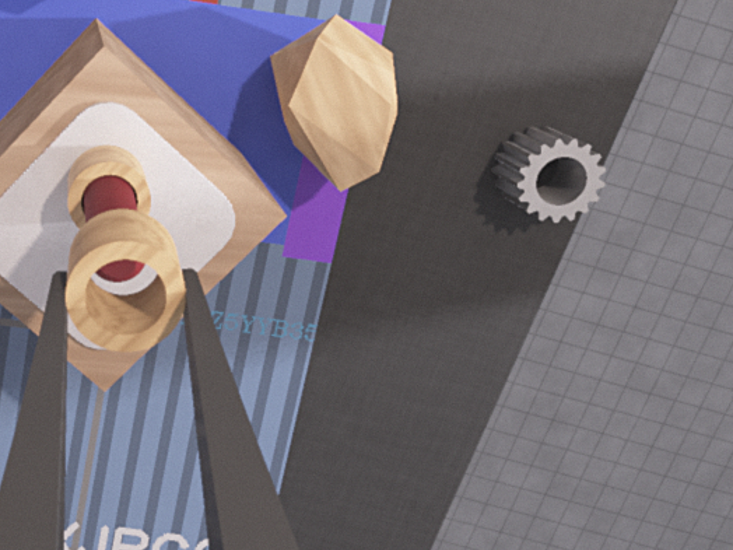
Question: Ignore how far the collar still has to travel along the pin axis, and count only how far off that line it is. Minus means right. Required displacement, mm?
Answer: 1 mm
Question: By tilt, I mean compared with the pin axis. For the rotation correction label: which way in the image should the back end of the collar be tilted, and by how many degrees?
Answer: Right, 2°
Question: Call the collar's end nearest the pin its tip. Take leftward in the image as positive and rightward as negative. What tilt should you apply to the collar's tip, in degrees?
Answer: 2°
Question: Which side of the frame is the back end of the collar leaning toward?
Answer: Left
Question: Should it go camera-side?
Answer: No.
